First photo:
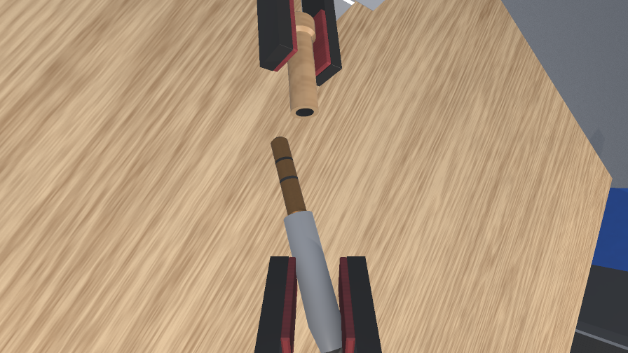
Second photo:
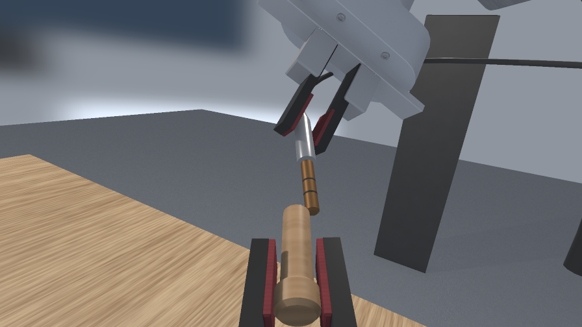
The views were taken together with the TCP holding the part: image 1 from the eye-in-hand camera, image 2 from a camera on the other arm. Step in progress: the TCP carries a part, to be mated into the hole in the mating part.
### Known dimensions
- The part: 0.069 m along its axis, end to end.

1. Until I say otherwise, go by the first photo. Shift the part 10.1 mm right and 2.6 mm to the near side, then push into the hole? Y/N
No. Tilt the part's back end 10° left and 10° to the far side, pivoting on its tip. Then make that move, and slide it straight in.
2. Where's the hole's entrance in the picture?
[304, 112]
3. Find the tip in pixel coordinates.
[278, 140]
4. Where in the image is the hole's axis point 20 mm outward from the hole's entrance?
[308, 164]
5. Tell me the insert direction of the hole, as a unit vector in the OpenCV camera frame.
[-0.08, -0.96, 0.26]
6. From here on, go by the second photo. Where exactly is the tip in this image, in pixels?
[312, 212]
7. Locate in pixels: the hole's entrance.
[296, 214]
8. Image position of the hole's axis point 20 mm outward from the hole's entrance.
[296, 183]
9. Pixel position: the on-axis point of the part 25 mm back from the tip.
[307, 169]
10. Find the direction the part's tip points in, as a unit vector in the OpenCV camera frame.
[0.05, 0.73, -0.69]
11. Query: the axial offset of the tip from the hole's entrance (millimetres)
9.2
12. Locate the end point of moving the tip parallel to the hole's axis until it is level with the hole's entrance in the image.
[313, 228]
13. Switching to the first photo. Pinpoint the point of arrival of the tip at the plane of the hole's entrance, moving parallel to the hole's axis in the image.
[277, 117]
